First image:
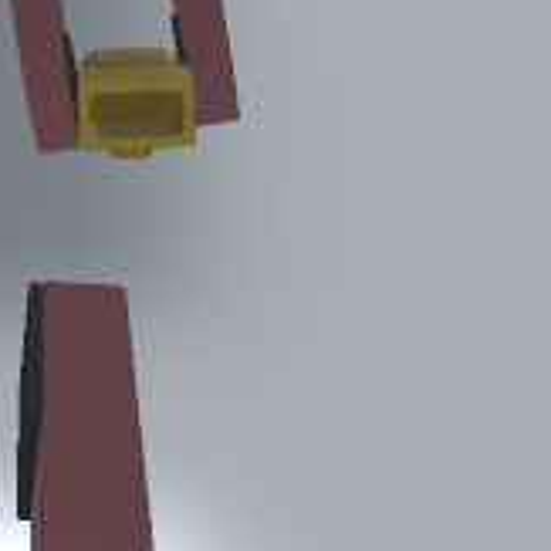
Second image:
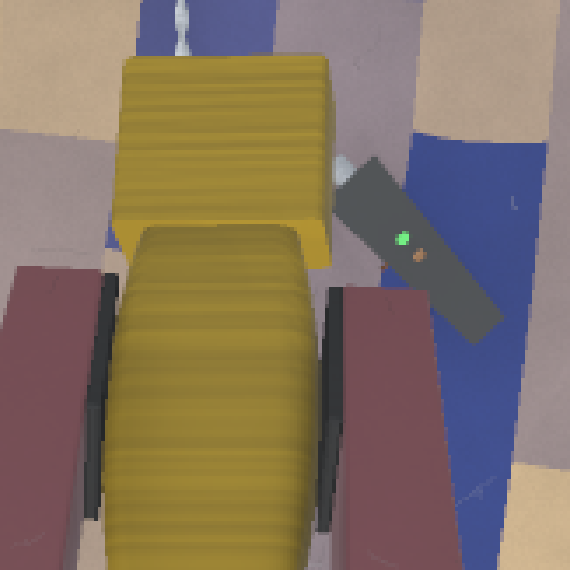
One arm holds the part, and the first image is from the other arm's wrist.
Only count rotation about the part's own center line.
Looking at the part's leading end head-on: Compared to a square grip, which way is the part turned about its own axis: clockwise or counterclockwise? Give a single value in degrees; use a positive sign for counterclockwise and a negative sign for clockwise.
-8
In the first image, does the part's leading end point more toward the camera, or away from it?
toward
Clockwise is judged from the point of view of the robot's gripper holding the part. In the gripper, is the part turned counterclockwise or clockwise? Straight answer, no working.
counterclockwise
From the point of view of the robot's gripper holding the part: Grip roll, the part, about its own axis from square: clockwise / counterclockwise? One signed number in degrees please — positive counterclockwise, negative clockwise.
8
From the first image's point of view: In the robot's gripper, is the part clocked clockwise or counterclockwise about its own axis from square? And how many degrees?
clockwise, 8°
